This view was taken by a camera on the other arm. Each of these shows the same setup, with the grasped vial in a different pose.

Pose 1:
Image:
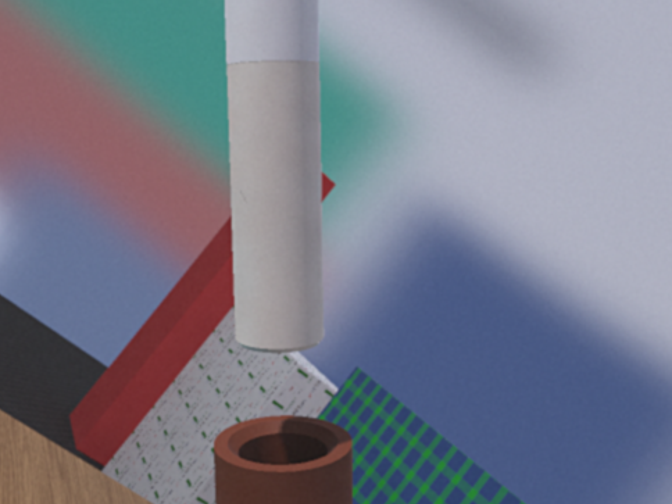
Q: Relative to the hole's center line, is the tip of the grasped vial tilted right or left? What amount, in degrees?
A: 0°

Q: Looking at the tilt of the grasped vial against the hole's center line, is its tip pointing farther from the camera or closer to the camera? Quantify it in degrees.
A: 0°

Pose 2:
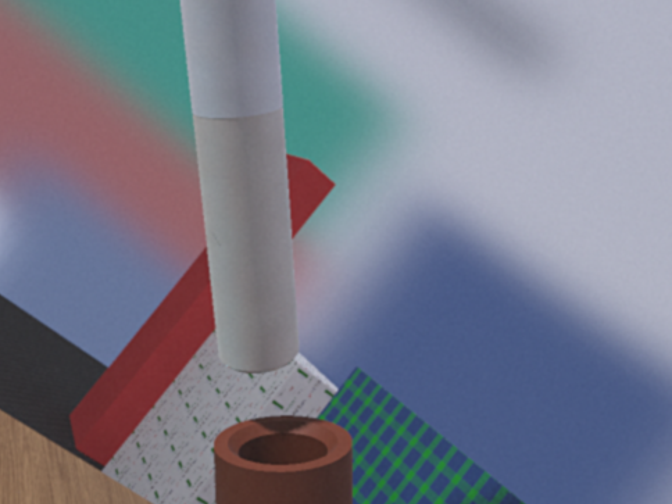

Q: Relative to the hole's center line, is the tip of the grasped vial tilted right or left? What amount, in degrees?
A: right, 3°

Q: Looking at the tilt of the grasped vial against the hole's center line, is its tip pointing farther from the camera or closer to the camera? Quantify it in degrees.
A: farther, 12°

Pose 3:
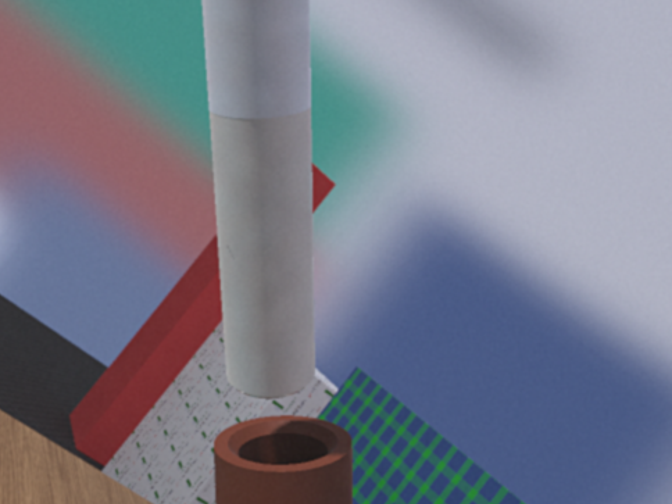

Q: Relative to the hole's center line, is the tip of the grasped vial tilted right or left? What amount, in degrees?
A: right, 1°

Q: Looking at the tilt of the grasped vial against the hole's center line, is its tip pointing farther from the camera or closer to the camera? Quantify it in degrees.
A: farther, 14°

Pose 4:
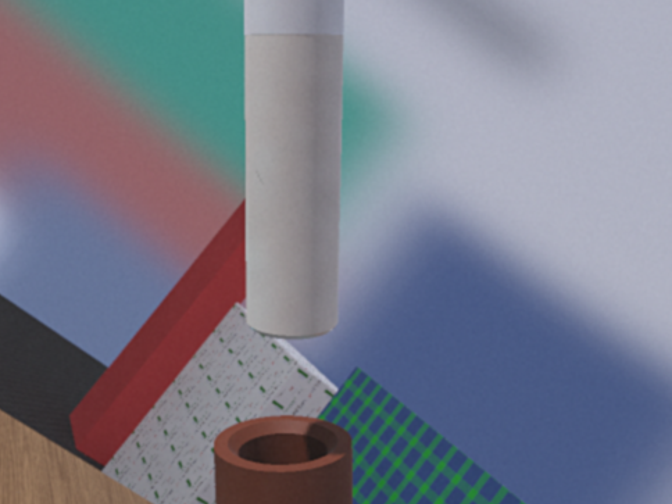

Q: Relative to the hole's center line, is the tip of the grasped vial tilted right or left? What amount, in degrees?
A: left, 2°

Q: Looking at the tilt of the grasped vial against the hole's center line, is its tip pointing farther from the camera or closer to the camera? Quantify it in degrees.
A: farther, 5°

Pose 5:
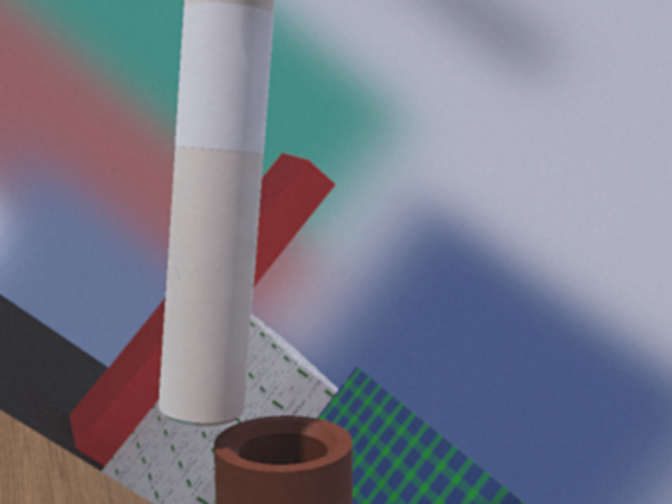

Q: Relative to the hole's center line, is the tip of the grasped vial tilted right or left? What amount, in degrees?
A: left, 6°

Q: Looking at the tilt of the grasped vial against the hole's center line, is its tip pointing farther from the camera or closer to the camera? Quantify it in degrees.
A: closer, 2°

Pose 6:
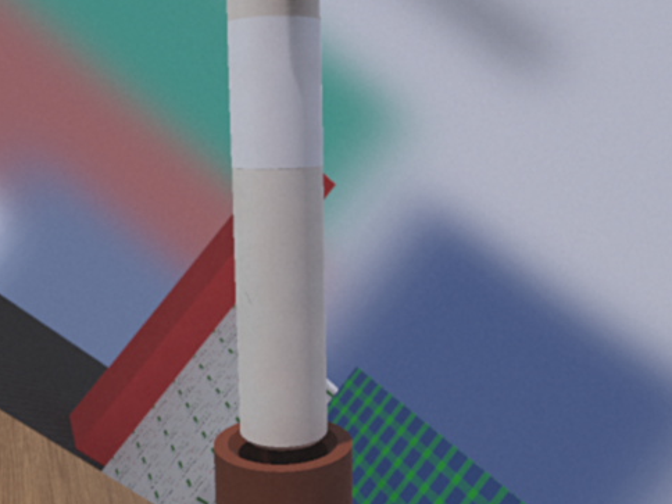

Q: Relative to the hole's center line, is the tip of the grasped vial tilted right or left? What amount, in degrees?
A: 0°

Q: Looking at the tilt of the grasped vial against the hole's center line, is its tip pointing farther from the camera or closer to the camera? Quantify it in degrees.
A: 0°
